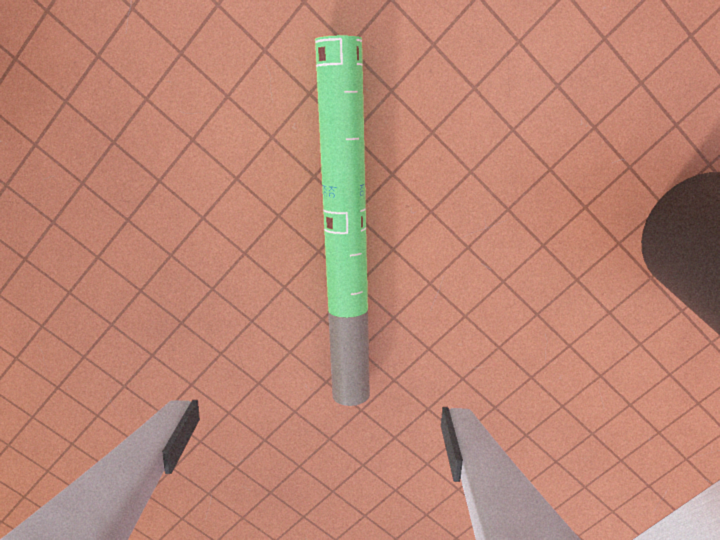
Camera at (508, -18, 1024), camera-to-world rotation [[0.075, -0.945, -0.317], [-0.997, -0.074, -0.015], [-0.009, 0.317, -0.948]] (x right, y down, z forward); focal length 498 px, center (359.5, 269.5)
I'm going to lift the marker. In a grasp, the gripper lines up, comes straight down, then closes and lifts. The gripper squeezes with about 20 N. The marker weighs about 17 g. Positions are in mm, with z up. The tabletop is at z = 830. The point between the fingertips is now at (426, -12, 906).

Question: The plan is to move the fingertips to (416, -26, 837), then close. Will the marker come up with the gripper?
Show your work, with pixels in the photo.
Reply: Open fingertips: (286, 335) and (448, 340)
Their height above the table: 7 mm
Way in: clear.
The fingers overlap it by 9 mm from their tips.
Width at the pads: 16 mm
Once gripped, the pads press on it about 5° from head-on.
Weight: about 17 g
Center of mass: (345, 238), 43 mm horizontally from the middle of where it's gripped
The pads can hold that.
Answer: Yes

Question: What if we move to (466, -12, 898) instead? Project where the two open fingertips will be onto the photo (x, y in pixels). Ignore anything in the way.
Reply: (205, 262) and (455, 269)

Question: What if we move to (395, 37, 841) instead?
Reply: (133, 373) and (292, 378)
